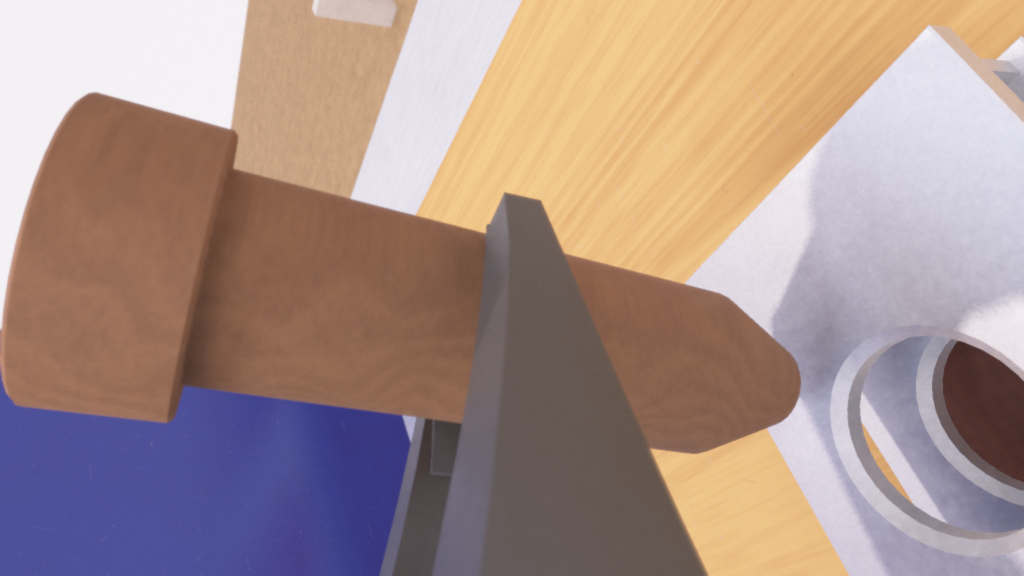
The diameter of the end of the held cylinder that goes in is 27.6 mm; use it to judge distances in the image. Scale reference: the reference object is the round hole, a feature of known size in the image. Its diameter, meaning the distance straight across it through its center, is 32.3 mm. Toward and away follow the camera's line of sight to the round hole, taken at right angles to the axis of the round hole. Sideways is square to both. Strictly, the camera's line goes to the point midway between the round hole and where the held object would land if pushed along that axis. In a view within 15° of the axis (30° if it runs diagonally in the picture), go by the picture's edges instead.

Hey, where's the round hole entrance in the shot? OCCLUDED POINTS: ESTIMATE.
(932, 438)

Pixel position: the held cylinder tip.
(768, 385)

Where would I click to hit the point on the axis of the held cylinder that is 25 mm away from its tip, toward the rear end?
(654, 362)

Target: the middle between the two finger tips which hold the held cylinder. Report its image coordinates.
(474, 288)

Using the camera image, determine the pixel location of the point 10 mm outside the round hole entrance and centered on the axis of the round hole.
(893, 452)

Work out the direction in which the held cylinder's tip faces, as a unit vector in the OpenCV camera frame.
[0.90, 0.20, 0.38]

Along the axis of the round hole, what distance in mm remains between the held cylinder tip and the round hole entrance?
11.0 mm

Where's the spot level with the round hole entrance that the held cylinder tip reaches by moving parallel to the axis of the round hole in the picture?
(809, 374)

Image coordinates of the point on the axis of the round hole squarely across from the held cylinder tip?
(889, 454)

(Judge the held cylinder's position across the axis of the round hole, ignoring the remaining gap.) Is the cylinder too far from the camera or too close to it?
Too far from the camera, by 17.0 mm.

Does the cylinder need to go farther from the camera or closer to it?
Closer to the camera, by 17.0 mm.

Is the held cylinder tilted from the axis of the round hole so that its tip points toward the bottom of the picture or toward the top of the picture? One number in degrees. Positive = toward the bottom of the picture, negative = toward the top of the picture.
19
